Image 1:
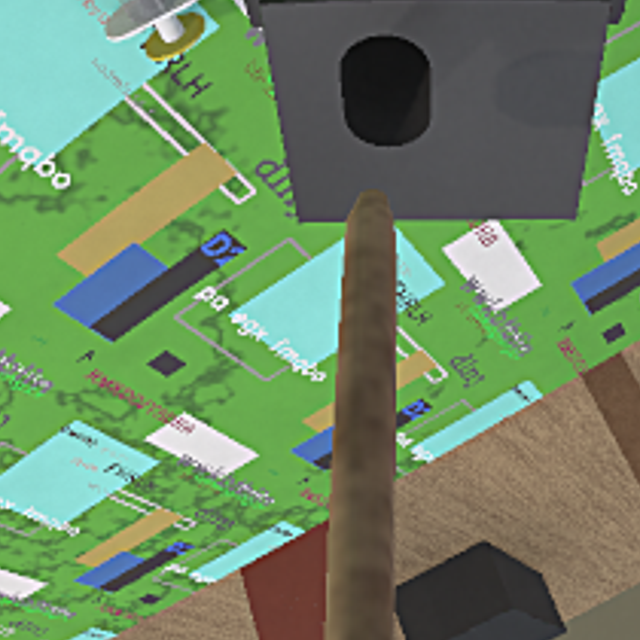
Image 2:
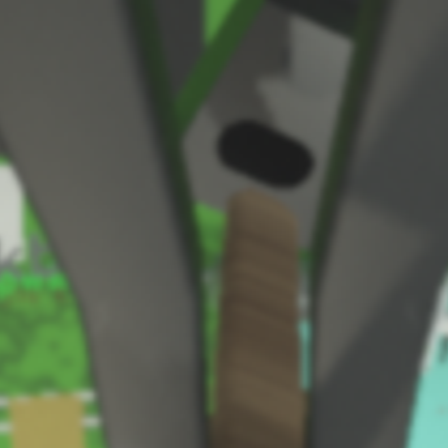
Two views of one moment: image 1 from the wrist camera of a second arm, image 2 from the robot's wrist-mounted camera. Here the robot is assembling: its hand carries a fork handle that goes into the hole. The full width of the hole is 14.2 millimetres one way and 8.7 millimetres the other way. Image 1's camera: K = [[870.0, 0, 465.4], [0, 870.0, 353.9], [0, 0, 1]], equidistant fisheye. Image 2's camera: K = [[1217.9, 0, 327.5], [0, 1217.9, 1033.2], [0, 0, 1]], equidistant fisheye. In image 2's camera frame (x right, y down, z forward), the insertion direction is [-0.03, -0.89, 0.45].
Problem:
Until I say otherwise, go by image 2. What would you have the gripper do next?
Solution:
It's lined up and straight, so slide it straight in.
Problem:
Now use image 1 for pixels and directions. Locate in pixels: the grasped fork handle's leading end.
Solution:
[374, 212]
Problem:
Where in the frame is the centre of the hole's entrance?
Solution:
[386, 93]
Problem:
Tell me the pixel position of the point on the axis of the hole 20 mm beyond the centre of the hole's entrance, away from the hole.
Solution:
[378, 249]
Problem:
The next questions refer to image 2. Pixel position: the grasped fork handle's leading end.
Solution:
[262, 201]
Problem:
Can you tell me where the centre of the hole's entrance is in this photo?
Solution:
[265, 155]
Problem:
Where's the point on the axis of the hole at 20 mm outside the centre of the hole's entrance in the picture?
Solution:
[263, 211]
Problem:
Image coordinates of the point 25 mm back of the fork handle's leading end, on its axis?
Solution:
[260, 287]
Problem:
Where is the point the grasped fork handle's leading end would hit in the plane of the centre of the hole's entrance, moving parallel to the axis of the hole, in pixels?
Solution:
[263, 158]
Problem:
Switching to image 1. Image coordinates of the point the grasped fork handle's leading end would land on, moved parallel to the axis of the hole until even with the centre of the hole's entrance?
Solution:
[381, 94]
